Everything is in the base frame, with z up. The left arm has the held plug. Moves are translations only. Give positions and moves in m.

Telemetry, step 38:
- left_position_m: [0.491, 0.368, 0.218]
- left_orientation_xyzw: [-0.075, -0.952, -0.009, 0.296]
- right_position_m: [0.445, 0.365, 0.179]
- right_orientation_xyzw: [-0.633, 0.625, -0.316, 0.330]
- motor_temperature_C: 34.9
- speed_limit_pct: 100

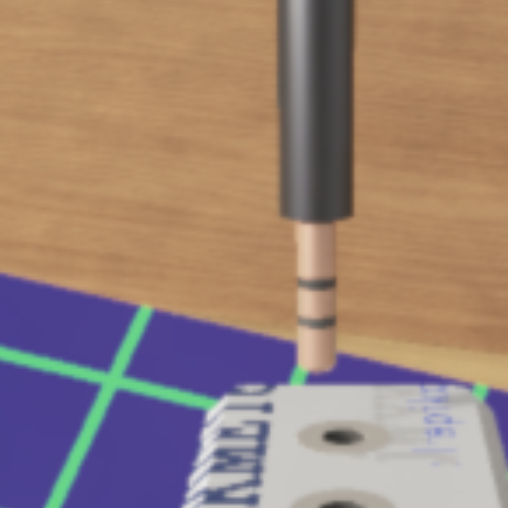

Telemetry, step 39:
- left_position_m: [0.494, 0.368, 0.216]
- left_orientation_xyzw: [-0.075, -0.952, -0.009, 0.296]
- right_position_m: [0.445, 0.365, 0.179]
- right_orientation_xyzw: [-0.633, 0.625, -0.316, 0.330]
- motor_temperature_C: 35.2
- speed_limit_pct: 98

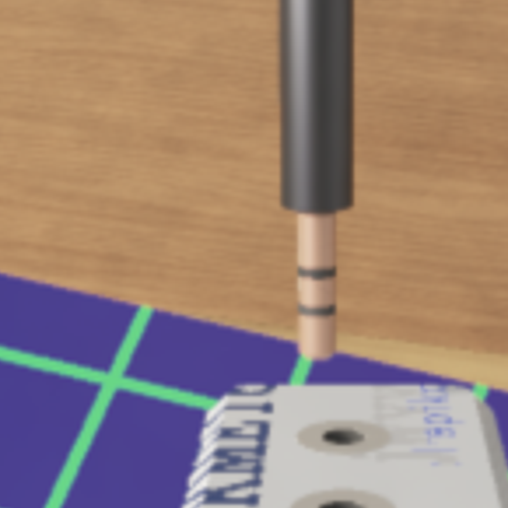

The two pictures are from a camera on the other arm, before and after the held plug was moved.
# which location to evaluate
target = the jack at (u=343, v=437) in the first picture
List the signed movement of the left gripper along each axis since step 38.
[0.003, 0.000, -0.002]
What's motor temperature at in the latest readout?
35.2 C
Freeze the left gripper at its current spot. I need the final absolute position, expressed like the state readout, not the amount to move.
[0.494, 0.368, 0.216]
